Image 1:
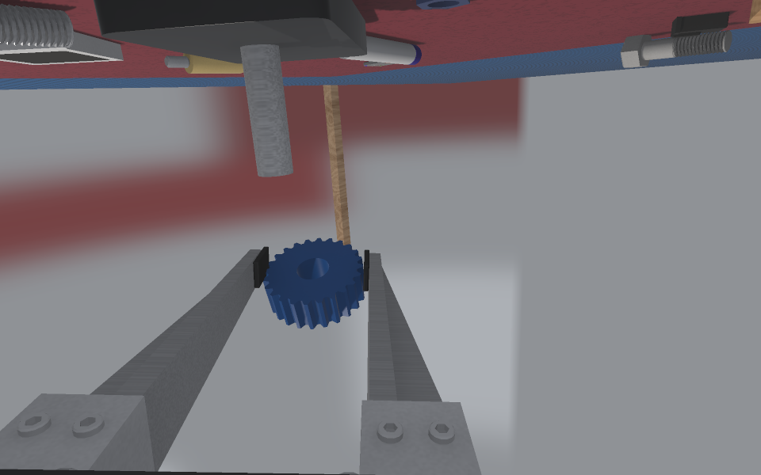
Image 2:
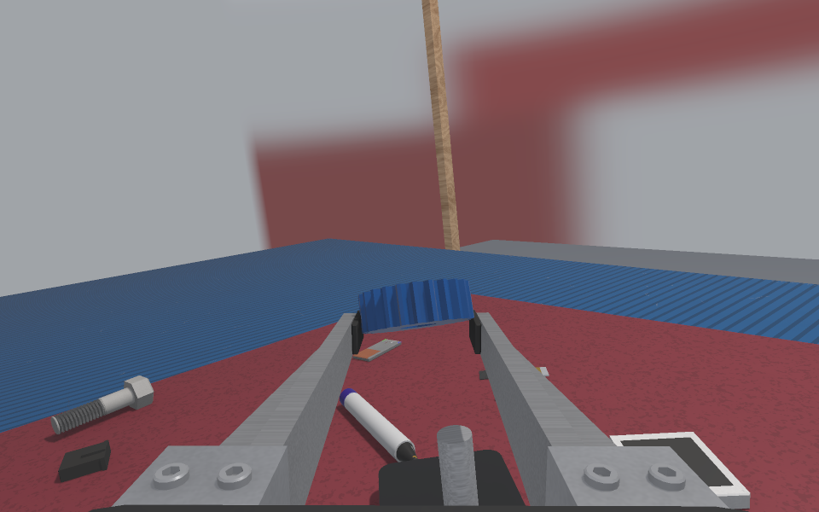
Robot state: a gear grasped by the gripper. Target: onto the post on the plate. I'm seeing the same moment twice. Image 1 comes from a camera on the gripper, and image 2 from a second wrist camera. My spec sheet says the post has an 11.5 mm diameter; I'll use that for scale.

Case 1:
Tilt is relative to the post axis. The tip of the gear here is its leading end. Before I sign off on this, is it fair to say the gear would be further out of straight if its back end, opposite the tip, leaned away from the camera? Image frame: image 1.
Yes
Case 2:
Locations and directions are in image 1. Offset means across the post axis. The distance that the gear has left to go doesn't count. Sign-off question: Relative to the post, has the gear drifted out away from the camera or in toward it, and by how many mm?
Out away from the camera, 3.5 mm
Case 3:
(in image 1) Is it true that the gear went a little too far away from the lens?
Yes
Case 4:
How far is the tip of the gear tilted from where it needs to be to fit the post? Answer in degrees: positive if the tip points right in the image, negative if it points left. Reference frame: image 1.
-6°
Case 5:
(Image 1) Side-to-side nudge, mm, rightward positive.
-8.8 mm
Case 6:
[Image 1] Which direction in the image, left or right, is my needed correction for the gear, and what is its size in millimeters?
Left, 8.8 mm
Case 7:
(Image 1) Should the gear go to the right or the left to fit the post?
It should go to the left.
